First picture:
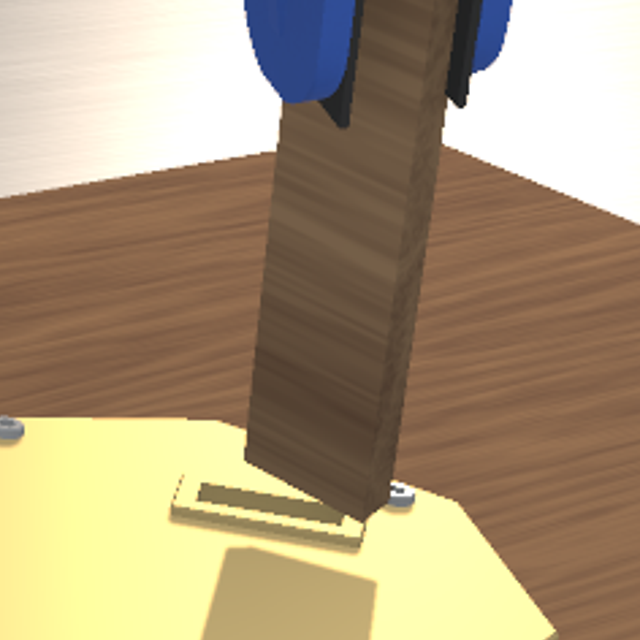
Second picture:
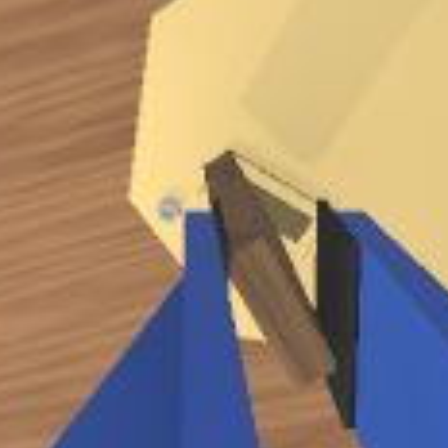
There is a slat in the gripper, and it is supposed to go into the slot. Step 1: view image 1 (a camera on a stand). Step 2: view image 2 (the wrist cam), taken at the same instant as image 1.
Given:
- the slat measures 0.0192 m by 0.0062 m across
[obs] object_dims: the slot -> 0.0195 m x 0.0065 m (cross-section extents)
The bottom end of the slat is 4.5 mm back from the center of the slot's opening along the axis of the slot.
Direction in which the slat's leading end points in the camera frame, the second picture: [0.00, -0.21, 0.98]
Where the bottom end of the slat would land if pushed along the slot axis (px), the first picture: x=310, y=512
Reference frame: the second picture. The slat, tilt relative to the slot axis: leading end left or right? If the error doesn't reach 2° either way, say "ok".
Left
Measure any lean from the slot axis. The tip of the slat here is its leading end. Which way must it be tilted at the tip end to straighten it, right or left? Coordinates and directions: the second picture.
right
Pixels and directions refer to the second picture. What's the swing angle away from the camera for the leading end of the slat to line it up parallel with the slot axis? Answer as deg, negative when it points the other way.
-14
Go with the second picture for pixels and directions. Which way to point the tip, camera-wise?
Toward the camera.
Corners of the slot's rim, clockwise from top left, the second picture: x=231, y=168, x=314, y=219, x=296, y=243, x=214, y=194
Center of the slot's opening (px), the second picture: x=264, y=206
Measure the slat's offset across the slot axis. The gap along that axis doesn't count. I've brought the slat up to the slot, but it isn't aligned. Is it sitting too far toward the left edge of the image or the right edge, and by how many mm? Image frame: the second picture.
The left edge, 4.9 mm
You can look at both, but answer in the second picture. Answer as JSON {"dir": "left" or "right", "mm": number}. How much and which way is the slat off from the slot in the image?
{"dir": "left", "mm": 4.9}
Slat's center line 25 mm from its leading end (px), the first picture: x=334, y=331
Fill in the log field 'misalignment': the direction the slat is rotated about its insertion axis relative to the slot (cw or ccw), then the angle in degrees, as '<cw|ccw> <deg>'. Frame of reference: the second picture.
cw 28
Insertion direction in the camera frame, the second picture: [0.15, -0.42, 0.90]
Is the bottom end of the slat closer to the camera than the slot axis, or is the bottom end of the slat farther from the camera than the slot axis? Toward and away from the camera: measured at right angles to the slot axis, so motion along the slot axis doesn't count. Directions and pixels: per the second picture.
Closer
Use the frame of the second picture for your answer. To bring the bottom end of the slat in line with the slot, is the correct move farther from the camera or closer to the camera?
Farther
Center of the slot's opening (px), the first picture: x=270, y=503
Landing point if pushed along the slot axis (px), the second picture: x=243, y=190
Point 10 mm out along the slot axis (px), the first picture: x=281, y=436
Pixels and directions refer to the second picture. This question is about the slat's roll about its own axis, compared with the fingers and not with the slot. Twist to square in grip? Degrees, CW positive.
+30°
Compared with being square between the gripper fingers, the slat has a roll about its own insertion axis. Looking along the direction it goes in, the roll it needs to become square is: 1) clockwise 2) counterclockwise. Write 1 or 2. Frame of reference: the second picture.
1
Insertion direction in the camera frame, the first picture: [-0.05, 0.91, 0.41]
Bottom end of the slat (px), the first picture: x=315, y=482
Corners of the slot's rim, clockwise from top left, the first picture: x=201, y=481, x=346, y=507, x=341, y=526, x=195, y=500
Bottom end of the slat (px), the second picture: x=241, y=199
